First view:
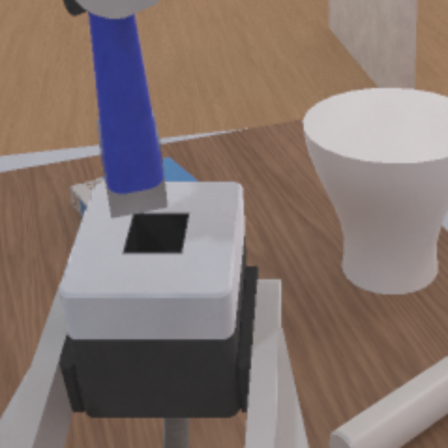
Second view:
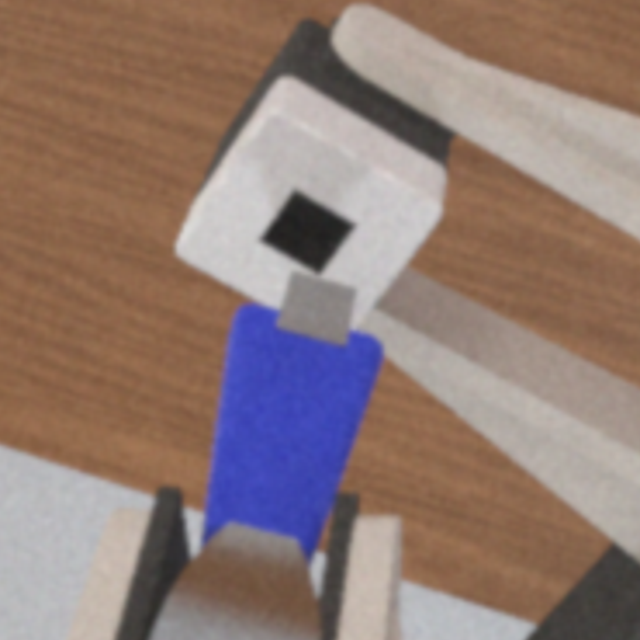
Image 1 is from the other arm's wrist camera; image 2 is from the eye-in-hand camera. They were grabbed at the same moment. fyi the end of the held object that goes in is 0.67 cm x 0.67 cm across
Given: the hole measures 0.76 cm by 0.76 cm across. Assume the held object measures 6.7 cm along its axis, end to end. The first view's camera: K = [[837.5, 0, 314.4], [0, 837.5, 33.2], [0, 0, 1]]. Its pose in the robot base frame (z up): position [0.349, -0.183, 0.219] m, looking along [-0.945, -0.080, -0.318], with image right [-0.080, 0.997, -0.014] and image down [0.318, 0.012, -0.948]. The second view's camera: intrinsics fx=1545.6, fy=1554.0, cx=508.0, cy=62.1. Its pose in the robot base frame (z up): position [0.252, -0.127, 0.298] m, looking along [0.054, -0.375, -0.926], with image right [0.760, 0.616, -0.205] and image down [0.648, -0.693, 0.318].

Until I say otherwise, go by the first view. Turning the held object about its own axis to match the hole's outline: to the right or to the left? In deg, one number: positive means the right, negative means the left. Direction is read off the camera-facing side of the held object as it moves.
-16

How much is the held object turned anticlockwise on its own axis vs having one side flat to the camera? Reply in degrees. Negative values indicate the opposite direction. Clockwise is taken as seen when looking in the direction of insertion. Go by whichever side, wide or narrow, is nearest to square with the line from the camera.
+1

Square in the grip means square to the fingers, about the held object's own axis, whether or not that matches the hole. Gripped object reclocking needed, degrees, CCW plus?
+16°

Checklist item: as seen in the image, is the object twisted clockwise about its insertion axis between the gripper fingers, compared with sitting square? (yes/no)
Yes

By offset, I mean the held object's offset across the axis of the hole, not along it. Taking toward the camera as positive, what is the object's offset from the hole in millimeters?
2.8 mm

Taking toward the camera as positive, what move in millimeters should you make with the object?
-2.8 mm

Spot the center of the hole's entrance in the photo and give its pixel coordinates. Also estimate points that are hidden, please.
(156, 232)

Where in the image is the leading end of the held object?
(137, 195)

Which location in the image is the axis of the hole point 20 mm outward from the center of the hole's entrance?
(140, 107)

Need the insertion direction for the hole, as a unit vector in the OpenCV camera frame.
[0.00, 0.86, 0.51]

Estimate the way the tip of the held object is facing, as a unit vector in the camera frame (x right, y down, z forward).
[0.00, 0.86, 0.51]

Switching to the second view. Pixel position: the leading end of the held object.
(316, 304)

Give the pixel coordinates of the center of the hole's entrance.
(307, 232)

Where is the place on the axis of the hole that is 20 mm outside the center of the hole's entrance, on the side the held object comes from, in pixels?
(276, 347)

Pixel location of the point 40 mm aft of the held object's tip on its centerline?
(243, 608)

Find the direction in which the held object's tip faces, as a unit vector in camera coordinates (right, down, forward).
[0.03, -0.42, 0.91]

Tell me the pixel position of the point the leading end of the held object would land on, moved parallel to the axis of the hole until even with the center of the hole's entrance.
(328, 254)

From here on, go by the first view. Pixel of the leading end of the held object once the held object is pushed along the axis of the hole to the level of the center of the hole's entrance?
(144, 250)
